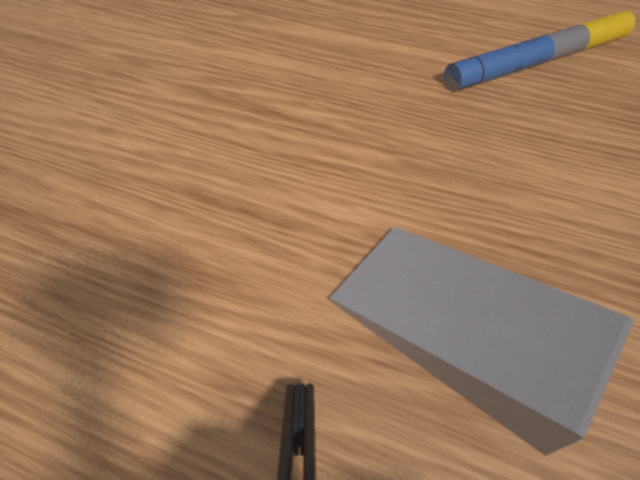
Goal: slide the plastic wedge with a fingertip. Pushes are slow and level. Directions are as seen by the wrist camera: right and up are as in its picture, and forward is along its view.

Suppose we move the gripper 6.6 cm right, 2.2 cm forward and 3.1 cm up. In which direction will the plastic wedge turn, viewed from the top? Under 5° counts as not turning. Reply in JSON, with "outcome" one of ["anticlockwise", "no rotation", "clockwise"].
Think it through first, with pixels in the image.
The push goes from (300, 397) to (470, 298).
In the image, it goes mostly right.
The center of mass is at (492, 333).
The push's line passes above the center of mass.
Pushing right, above the center of mass, turns it clockwise.
Answer: {"outcome": "clockwise"}
